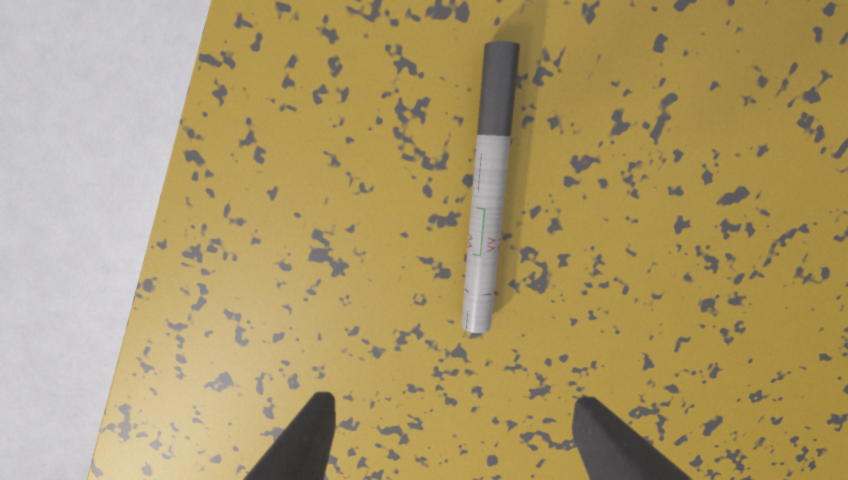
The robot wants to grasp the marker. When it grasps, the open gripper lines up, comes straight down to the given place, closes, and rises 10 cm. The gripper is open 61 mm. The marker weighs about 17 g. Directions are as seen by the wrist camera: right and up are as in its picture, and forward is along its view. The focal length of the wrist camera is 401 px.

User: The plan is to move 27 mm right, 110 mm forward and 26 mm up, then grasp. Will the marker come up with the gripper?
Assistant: Yes.
